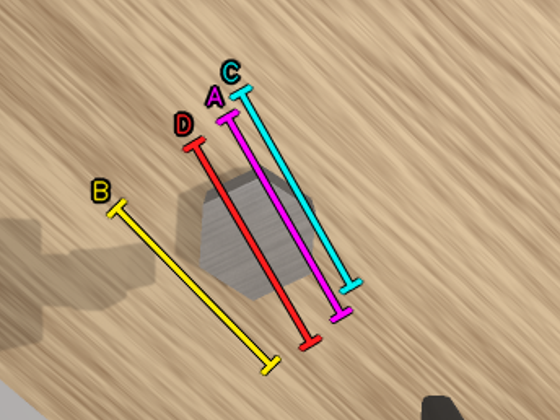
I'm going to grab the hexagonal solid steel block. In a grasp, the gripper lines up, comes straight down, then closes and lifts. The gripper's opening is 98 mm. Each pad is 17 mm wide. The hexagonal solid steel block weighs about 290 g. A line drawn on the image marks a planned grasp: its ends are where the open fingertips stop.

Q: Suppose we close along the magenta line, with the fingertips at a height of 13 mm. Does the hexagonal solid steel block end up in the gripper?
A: Yes
